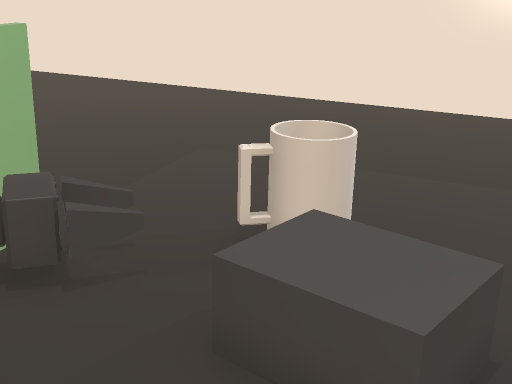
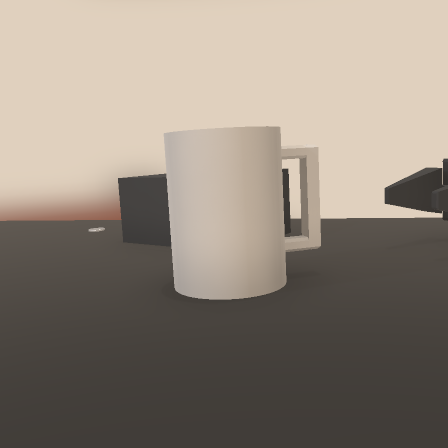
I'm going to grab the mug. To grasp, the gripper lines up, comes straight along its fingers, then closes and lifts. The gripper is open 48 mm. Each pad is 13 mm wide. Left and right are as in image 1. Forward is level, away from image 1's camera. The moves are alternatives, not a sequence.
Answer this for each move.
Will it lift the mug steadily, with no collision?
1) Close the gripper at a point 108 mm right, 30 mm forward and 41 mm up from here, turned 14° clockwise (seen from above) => Yes
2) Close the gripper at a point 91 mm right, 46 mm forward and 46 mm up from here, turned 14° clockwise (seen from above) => Yes
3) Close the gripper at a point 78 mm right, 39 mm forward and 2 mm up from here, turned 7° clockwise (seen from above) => No
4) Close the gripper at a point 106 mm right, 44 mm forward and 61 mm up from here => No
